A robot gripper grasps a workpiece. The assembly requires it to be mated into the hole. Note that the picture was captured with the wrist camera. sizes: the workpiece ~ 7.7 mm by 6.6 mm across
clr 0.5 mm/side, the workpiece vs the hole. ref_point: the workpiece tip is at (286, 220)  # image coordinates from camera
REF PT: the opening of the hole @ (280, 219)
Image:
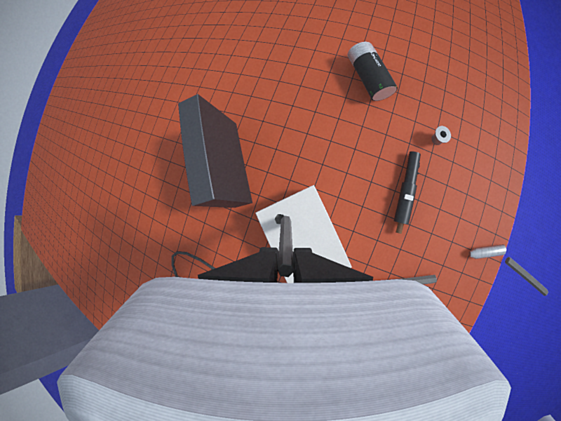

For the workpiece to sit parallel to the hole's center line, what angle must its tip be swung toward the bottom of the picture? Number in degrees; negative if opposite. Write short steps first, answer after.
Tip at (286, 220)
50 mm back along its center line: (285, 245)
If it were straight, that would be at (274, 218)
The difference has a component of 27.2 px toward the bottom of the picture
At about 1.82 px/mm, that's 27.2 / 1.82 = 14.9 mm
Its rear end leans asin(14.9 / 50) = 17° that way, so its tip points toward the top of the picture
=> 17
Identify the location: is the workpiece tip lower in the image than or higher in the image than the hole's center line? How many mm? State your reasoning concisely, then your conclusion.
Tip at (286, 220), hole at (280, 219)
Gap along the axis ≈ 3.1 mm
Pushed straight in, it lands at (286, 220)
Its miss has a component of 1.0 px toward the bottom of the picture
Scale that way ≈ 1.32 px/mm
Offset = 1.0 / 1.32 = 0.8 mm
=> Lower, 0.8 mm
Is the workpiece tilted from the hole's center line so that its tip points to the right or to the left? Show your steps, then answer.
Tip at (286, 220)
50 mm back along its center line: (285, 245)
If it were straight, that would be at (274, 218)
The difference has a component of 10.4 px to the right
At about 1.8 px/mm, that's 10.4 / 1.8 = 5.8 mm
Its rear end leans asin(5.8 / 50) = 7° that way, so its tip points to the left
=> Left
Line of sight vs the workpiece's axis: 16 degrees
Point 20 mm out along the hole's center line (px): (275, 218)
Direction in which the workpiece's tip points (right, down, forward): [0.01, -0.23, 0.97]
